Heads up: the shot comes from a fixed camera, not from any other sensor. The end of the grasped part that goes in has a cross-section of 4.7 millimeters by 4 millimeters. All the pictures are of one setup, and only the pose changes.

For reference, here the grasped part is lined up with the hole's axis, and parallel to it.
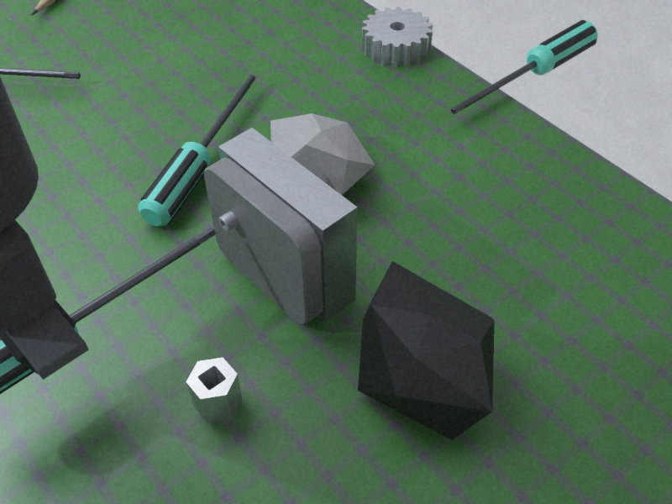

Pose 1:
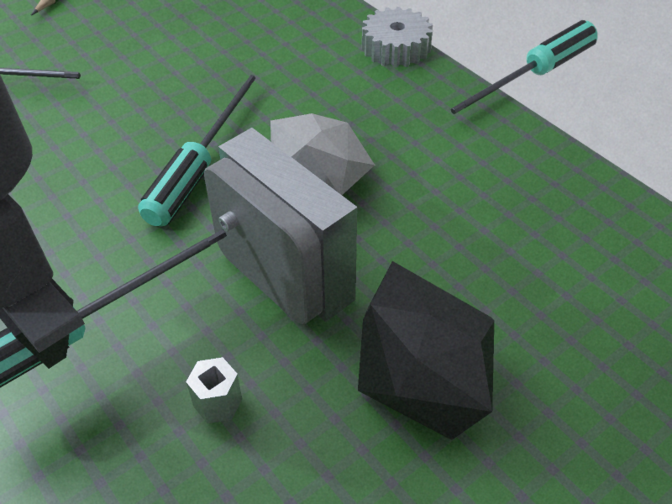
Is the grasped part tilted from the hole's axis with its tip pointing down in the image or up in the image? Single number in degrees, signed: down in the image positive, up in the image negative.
3
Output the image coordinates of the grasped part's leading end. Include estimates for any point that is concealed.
(224, 232)
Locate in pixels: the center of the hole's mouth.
(223, 224)
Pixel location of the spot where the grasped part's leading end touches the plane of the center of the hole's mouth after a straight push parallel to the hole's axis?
(228, 230)

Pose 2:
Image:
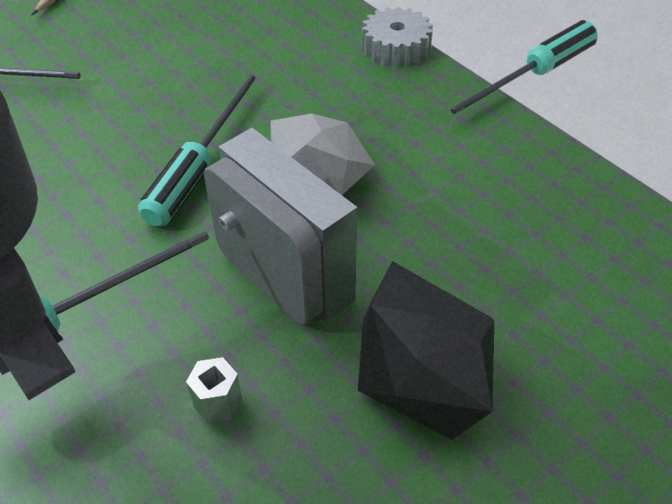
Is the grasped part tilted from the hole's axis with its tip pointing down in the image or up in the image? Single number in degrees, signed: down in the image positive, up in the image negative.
6
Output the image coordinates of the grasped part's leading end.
(207, 235)
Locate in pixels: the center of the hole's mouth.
(223, 224)
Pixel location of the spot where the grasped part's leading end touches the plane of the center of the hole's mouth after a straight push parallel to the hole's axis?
(223, 224)

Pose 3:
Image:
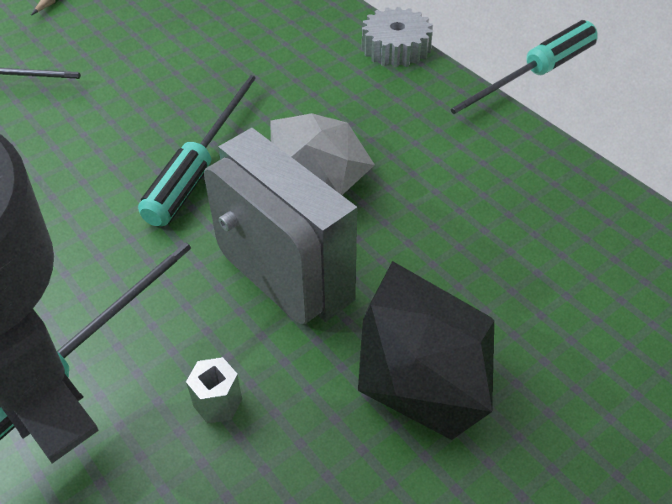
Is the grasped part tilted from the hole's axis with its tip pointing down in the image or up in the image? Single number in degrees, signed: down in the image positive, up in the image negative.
-8
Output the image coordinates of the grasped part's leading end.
(188, 245)
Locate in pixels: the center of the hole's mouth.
(223, 224)
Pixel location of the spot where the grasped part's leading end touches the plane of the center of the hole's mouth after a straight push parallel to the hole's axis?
(221, 224)

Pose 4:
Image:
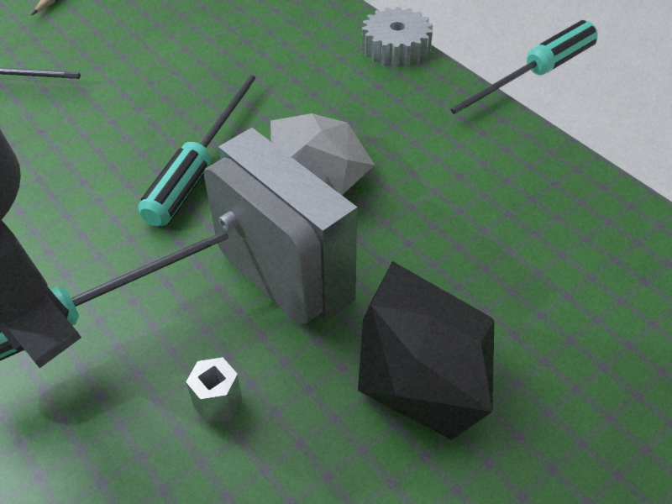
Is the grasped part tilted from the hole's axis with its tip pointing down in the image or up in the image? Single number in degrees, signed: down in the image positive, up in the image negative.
8
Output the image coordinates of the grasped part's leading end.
(226, 234)
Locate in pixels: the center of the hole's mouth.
(223, 224)
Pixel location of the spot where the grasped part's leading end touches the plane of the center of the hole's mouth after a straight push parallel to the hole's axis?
(227, 233)

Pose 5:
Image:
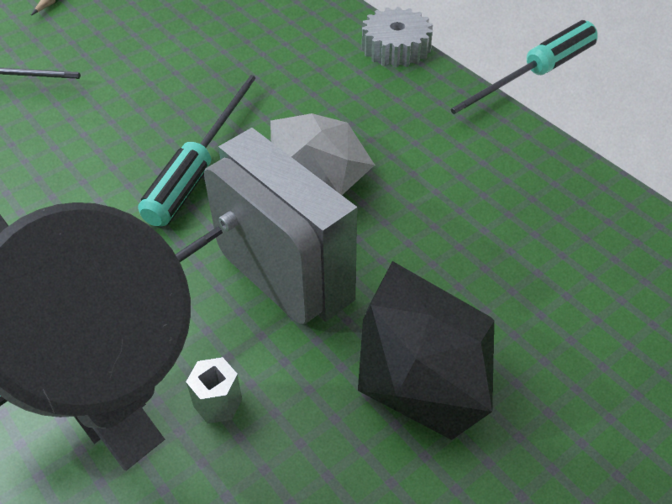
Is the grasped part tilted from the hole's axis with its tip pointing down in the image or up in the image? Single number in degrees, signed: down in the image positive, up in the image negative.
-2
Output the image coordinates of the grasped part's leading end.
(220, 229)
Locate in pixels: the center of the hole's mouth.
(223, 224)
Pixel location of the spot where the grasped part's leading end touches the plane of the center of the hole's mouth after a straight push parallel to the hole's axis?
(224, 227)
